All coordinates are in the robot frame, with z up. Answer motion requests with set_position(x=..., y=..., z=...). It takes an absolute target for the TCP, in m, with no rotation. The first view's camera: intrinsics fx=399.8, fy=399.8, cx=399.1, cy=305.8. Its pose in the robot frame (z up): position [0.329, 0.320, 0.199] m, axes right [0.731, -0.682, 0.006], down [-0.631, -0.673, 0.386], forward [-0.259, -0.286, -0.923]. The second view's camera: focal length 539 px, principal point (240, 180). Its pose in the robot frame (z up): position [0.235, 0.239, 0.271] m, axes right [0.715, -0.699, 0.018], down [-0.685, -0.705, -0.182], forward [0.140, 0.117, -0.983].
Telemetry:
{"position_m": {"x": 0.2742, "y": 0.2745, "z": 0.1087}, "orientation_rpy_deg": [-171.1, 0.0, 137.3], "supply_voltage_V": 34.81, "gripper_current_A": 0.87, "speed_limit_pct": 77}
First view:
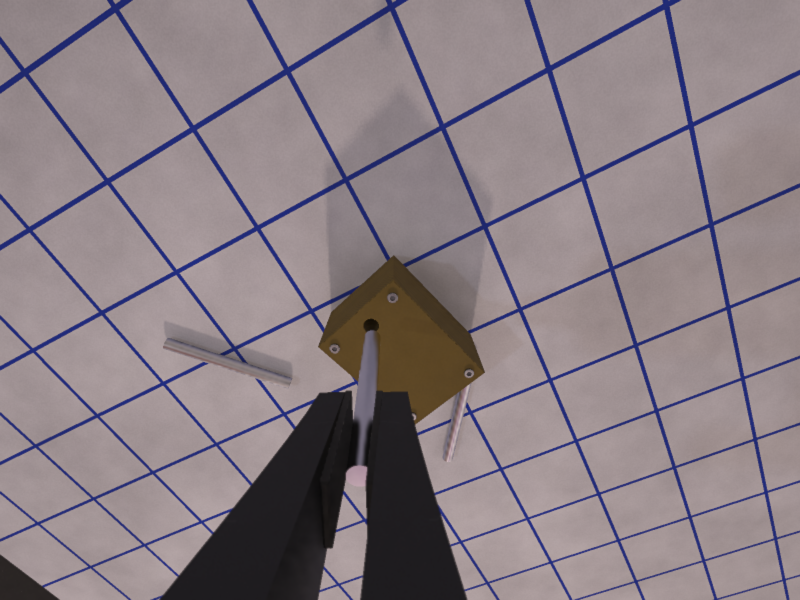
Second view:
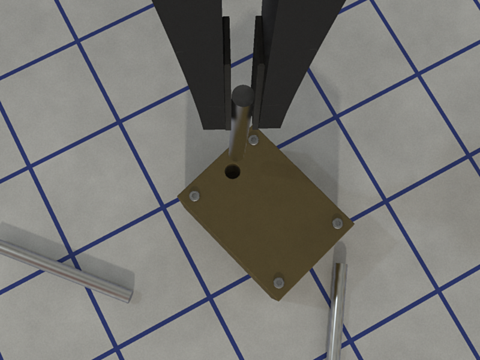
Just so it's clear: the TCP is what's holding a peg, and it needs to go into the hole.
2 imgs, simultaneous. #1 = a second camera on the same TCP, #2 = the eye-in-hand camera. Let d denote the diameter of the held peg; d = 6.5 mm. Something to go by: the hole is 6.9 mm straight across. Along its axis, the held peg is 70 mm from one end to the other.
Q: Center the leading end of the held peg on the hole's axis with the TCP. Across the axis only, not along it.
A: set_position(x=0.2706, y=0.2731, z=0.1087)
